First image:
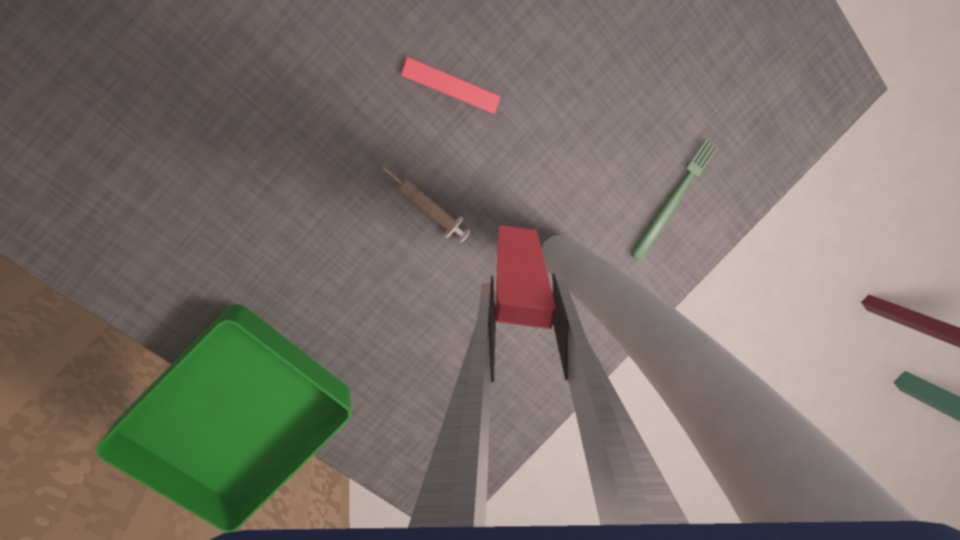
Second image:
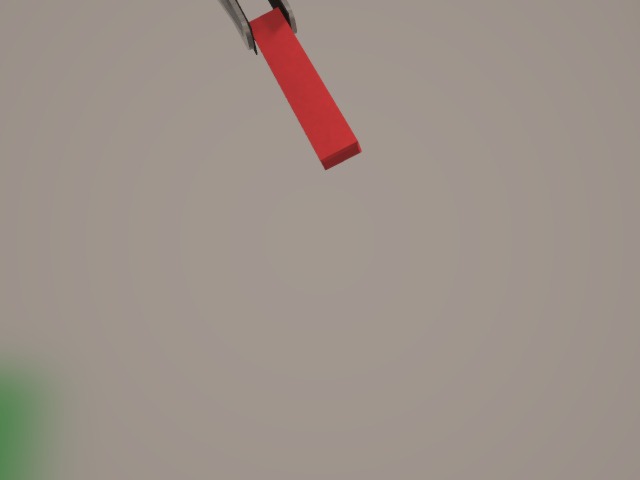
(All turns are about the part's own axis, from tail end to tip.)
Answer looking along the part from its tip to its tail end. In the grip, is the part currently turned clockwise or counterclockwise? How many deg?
10° counterclockwise
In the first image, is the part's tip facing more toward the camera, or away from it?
Away
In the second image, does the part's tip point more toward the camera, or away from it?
Toward
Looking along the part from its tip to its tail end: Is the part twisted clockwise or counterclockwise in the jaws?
Counterclockwise
